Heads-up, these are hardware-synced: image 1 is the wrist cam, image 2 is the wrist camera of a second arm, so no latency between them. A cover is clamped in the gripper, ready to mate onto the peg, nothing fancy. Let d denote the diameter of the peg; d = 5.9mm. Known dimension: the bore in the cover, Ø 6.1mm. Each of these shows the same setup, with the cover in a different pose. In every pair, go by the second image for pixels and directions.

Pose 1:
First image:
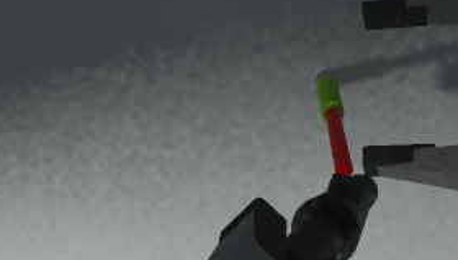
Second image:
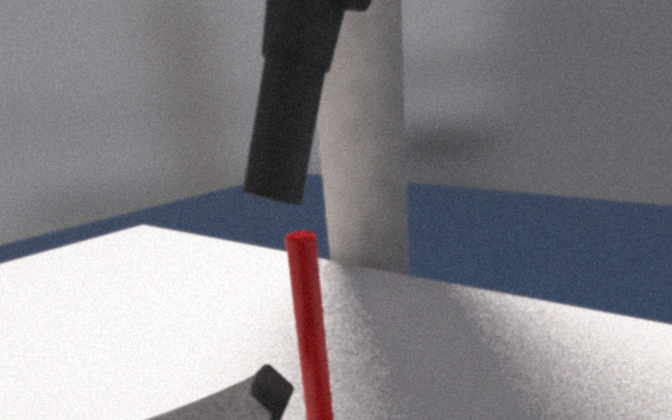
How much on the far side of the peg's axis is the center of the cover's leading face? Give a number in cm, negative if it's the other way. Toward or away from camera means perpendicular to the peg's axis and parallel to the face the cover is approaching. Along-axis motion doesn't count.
-0.4

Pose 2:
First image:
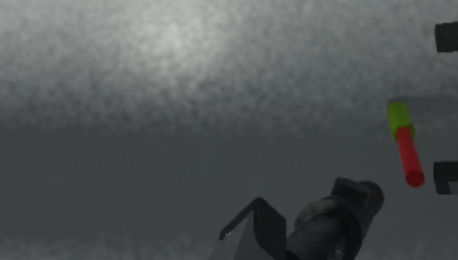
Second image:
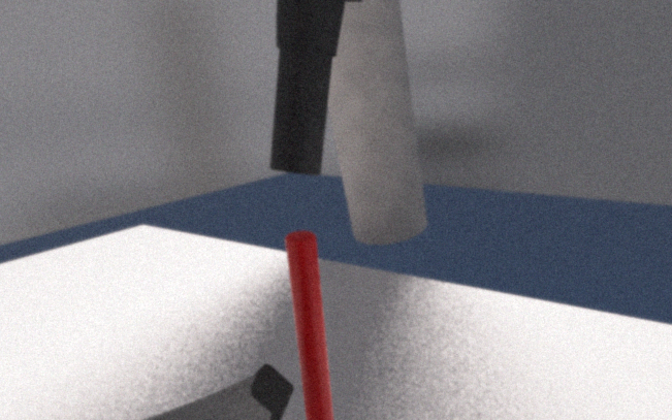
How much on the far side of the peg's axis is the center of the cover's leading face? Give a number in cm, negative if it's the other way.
1.6

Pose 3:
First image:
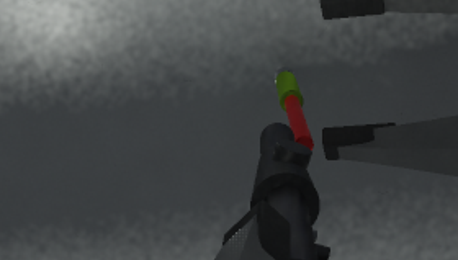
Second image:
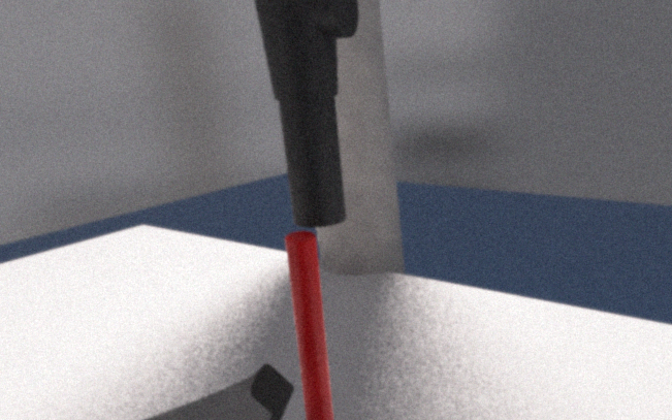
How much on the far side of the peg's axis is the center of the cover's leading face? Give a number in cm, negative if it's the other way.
0.8

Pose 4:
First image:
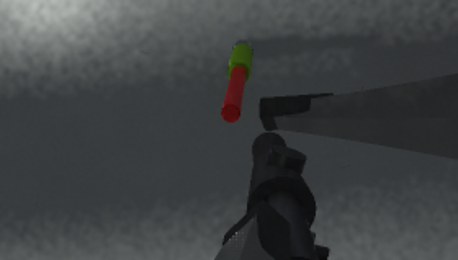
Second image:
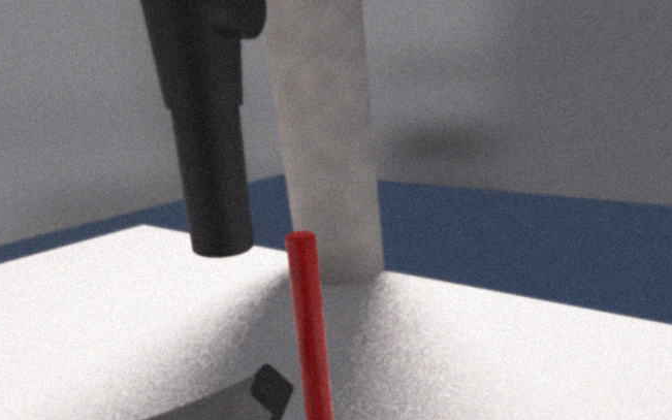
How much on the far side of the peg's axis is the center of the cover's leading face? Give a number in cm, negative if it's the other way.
-0.8
